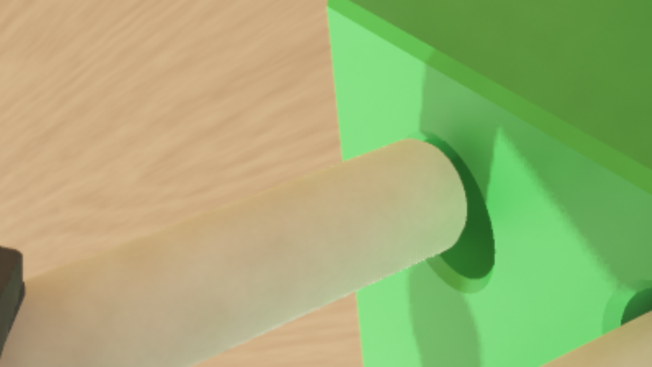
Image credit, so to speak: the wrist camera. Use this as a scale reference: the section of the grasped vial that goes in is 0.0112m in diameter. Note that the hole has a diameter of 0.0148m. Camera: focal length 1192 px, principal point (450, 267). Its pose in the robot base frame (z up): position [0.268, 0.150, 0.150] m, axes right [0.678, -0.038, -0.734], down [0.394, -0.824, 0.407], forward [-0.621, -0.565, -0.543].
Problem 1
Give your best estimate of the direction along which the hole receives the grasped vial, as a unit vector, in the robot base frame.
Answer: [0.13, 0.00, -0.99]
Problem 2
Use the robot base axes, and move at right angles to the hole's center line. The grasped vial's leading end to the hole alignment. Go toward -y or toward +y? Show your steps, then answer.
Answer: Move toward the bottom of the picture ≈ 2.3 mm, along [0.58, -0.81, 0.08]
Move further from the camera ≈ 3.8 mm, along [-0.80, -0.59, -0.11]
y: 2.3 × -0.81 + 3.8 × -0.59 = -4.1 mm
Answer: -y
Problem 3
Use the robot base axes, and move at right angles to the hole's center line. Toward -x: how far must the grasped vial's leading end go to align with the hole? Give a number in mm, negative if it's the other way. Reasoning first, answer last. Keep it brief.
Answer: Move toward the bottom of the picture ≈ 2.3 mm, along [0.58, -0.81, 0.08]
Move further from the camera ≈ 3.8 mm, along [-0.80, -0.59, -0.11]
x: 2.3 × 0.58 + 3.8 × -0.8 = -1.7 mm
Answer: 1.7
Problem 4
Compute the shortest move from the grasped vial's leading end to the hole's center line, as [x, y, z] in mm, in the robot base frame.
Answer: [-1.7, -4.1, -0.2]
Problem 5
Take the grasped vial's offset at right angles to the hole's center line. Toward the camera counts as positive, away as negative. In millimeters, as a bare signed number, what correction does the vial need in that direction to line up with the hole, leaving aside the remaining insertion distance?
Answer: -3.8
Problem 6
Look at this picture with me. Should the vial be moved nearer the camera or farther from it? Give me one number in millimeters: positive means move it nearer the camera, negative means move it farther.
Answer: -3.8 mm
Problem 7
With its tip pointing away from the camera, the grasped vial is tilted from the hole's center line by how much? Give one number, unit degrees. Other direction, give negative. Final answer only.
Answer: 9
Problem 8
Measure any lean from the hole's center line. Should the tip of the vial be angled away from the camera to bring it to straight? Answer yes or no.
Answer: no
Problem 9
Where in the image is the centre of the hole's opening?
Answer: (443, 213)
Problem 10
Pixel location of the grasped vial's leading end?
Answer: (430, 192)
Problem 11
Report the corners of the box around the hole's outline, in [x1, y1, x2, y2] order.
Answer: [401, 141, 487, 283]
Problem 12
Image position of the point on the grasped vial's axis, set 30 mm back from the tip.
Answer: (151, 307)
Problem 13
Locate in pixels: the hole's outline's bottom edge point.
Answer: (470, 282)
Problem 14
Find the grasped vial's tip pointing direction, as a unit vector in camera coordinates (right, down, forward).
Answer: [0.73, -0.34, 0.59]
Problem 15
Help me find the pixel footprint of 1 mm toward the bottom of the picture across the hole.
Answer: 10.2
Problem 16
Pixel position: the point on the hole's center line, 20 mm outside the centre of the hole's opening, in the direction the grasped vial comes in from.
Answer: (263, 286)
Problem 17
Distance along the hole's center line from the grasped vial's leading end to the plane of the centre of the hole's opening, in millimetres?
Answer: 2.5 mm
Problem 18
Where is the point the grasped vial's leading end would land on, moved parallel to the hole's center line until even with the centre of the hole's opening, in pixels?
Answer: (451, 184)
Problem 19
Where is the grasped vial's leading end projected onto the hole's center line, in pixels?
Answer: (422, 221)
